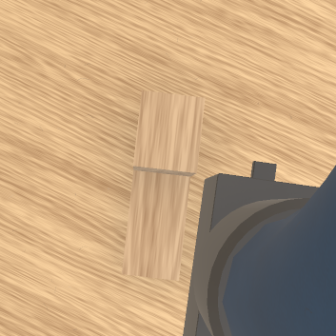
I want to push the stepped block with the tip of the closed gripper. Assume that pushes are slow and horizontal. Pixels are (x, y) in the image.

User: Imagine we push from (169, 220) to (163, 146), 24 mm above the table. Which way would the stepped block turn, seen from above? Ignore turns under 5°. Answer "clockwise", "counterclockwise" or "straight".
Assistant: straight
